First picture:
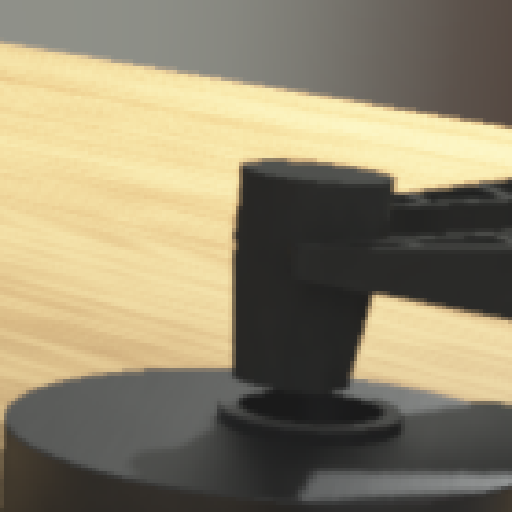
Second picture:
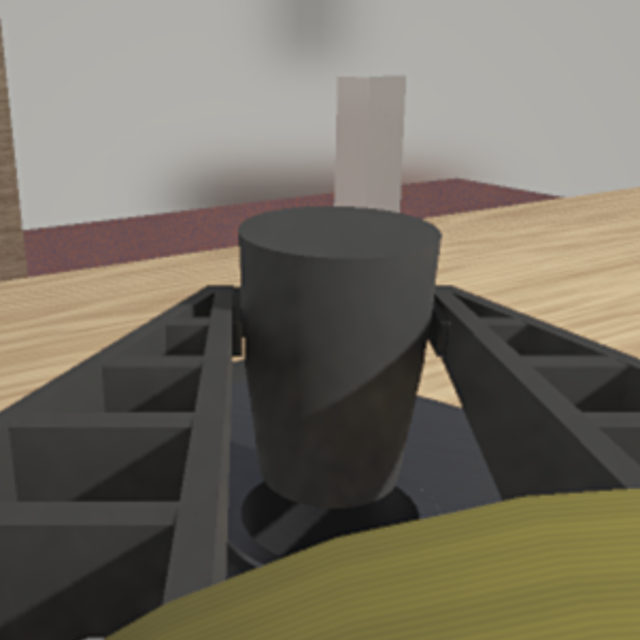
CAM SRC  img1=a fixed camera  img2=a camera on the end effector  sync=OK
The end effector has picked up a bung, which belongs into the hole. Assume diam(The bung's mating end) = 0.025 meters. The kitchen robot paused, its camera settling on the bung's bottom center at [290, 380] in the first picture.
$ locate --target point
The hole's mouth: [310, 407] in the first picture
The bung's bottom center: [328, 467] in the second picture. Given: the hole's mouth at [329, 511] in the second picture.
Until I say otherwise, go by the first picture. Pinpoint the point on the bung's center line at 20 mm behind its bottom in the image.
[305, 266]
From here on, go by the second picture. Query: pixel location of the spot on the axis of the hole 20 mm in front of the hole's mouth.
[332, 384]
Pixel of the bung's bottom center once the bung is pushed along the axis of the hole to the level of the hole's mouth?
[327, 496]
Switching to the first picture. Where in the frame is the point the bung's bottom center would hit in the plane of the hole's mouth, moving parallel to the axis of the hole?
[287, 407]
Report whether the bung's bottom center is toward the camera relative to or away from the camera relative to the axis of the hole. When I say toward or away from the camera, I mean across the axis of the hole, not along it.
toward
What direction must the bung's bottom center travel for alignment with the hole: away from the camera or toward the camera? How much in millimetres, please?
away, 1.3 mm
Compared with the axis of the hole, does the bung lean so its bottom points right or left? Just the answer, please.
left
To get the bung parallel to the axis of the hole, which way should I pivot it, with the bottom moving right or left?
right
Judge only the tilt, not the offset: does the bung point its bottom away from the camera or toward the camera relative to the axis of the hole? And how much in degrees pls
toward, 1°
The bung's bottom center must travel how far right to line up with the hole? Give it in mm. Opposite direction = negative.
4.0
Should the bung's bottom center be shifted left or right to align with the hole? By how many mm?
right, 4.0 mm
